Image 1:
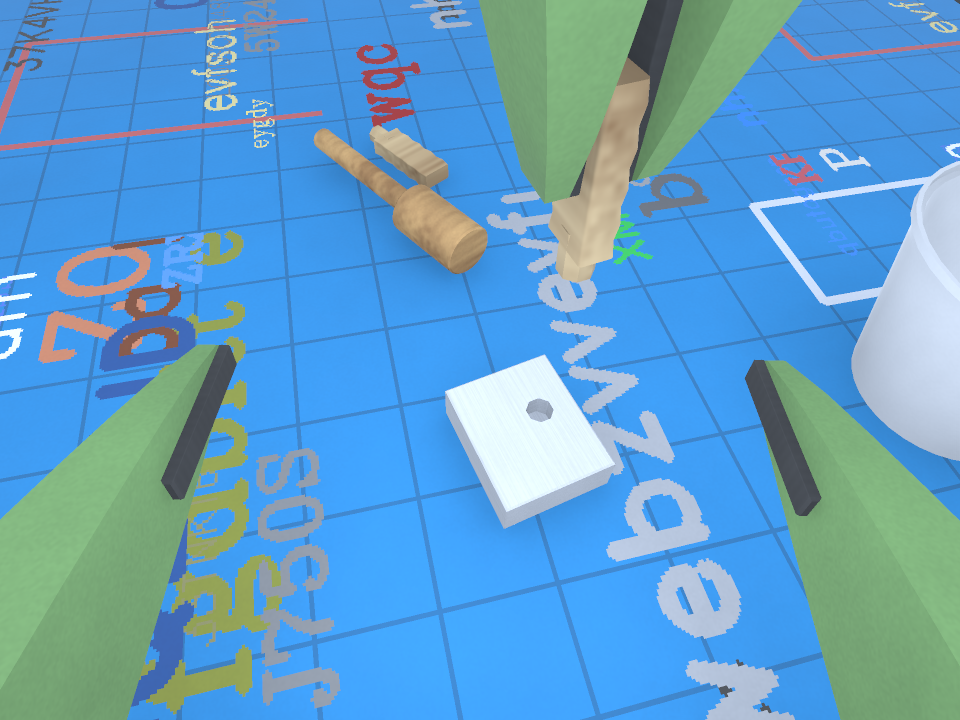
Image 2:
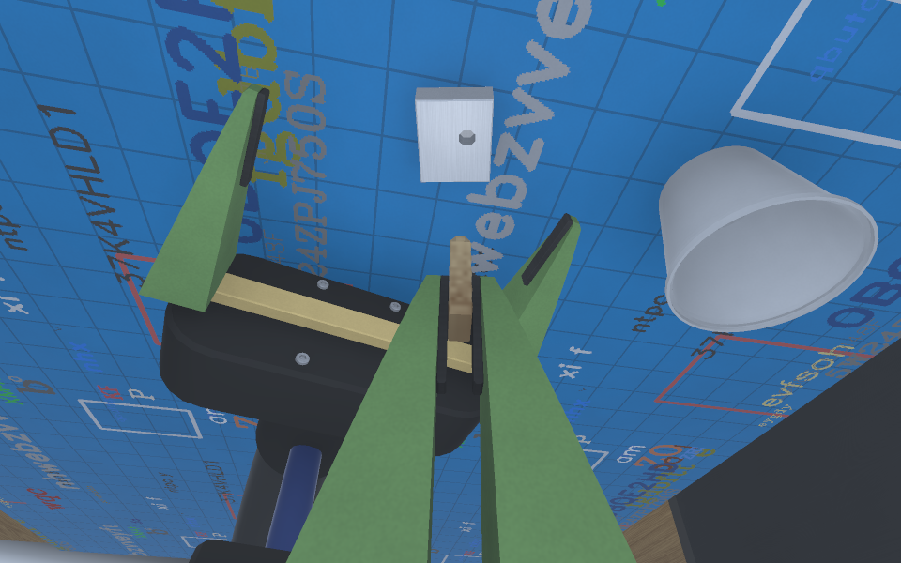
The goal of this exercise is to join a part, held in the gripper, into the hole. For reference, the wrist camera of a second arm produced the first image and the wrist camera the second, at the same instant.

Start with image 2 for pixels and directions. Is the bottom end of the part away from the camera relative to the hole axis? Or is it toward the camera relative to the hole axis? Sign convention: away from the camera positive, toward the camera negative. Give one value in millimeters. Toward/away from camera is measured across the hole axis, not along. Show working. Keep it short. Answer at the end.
Image 2: leading end at [460, 243], hole at [467, 138]
Image 1: leading end at [574, 269], hole at [539, 410]
Let g be the gap along the axis, d the offset away from image 2's camera, and s the offset to the right in image 2
s ≈ -2.5 mm
In image 2 it looks 28.8 mm out along the axis: 0.48 g + 0.88 d + 0.01 s = 28.8
In image 1 it looks 22.5 mm out along the axis: 0.53 g - 0.67 d + 0.53 s = 22.5
Solving: g = 51.1 mm, d = 4.9 mm
Answer: 4.9
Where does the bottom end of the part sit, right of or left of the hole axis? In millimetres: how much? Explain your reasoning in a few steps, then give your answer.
Leading end at [460, 243], hole at [467, 138]
Gap along the axis ≈ 51.1 mm
Pushed straight in, it lands at [460, 150]
Its miss has a component of 6.9 px left
Scale that way ≈ 2.79 px/mm
Offset = 6.9 / 2.79 = 2.5 mm
Answer: 2.5 mm left
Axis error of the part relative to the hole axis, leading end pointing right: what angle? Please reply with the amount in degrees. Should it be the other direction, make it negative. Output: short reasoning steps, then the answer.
Leading end at [460, 243]
30 mm back along its center line: [459, 321]
If it were straight, that would be at [459, 325]
The difference has a component of 0.2 px left
At about 4.16 px/mm, that's 0.2 / 4.16 = 0.0 mm
Its tail end leans asin(0.0 / 30) = 0° that way
Answer: 0
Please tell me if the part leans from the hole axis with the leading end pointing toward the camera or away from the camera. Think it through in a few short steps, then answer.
If it were straight, the part would be seen about 41° from end-on
It's seen about 38° from end-on
Its tail end leans 41 - 38 = 3° toward the camera, so its leading end points away from the camera
Answer: away
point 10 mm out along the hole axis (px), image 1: [544, 385]
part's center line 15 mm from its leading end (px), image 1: [588, 188]
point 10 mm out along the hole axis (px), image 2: [467, 152]
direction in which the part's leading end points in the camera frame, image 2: [0.02, -0.68, 0.73]
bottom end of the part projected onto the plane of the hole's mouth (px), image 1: [540, 430]
